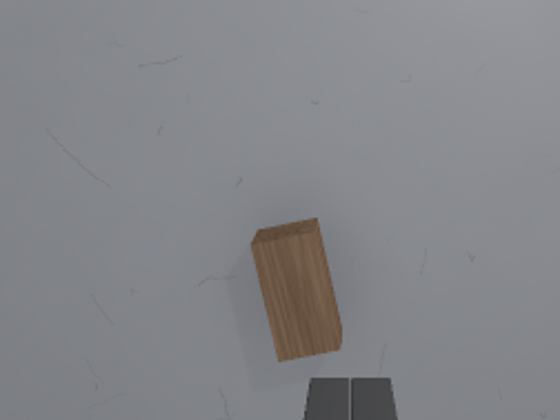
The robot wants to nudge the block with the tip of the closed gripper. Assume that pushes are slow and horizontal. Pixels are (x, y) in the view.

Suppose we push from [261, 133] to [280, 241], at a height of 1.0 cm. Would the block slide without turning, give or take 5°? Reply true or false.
true
